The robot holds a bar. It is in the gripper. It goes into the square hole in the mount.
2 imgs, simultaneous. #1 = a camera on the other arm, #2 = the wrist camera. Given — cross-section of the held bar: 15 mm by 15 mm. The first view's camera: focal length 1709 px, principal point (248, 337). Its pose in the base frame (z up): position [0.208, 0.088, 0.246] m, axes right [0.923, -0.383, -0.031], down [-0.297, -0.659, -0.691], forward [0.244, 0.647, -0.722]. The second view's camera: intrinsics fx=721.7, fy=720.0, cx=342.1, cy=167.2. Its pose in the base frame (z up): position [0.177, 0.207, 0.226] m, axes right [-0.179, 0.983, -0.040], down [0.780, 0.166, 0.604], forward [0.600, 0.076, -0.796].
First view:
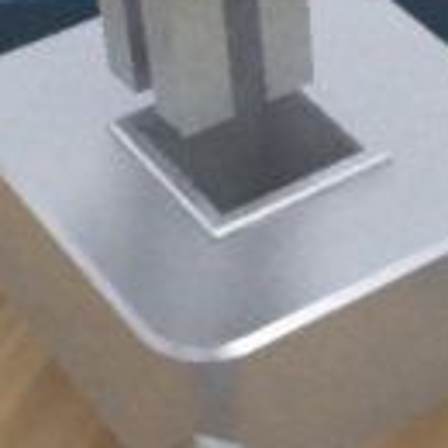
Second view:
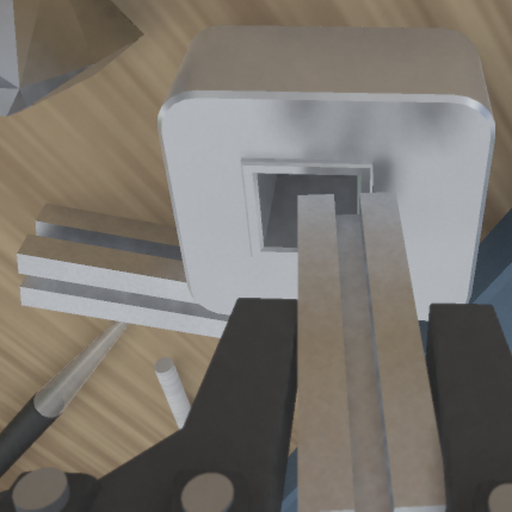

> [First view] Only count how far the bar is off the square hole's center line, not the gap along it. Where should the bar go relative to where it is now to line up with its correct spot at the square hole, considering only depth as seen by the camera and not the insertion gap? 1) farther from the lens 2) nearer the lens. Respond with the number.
2
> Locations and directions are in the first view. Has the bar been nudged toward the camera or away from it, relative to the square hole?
Away from it
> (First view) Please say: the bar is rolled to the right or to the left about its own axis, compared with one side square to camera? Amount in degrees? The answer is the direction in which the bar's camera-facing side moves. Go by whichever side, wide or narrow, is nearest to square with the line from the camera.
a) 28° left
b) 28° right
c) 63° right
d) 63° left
b
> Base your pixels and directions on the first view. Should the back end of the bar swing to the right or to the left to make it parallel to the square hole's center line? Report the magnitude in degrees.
Right, 3°
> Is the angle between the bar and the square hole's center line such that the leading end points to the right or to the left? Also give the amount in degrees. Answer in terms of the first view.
Right, 3°
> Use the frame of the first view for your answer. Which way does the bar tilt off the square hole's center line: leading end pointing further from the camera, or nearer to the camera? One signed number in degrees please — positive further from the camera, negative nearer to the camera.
-4
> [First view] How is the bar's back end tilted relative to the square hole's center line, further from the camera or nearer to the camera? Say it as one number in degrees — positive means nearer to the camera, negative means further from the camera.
-4
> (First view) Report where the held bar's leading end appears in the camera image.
(210, 76)
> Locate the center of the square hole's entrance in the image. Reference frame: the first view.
(247, 136)
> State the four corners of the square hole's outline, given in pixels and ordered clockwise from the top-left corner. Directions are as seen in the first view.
(138, 124), (269, 68), (358, 148), (222, 210)
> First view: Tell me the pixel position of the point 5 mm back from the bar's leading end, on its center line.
(205, 33)
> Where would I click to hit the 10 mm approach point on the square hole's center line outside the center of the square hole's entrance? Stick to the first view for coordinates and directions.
(244, 55)
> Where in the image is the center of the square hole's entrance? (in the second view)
(308, 215)
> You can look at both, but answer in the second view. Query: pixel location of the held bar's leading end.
(346, 230)
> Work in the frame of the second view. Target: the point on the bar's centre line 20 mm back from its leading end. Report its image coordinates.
(354, 328)
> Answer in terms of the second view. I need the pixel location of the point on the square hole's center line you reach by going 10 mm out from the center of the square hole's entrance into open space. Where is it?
(303, 258)
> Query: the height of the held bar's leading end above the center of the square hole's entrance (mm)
3.6 mm
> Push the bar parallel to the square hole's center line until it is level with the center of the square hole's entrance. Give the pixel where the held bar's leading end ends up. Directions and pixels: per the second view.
(347, 215)
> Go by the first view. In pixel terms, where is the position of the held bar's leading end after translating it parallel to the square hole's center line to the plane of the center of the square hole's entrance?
(212, 104)
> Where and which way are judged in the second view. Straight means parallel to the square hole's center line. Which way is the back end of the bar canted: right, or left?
It's canted right.
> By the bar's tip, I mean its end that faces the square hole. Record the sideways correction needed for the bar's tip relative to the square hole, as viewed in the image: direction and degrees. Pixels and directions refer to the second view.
Right, 5°
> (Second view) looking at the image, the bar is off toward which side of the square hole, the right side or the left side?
the right side
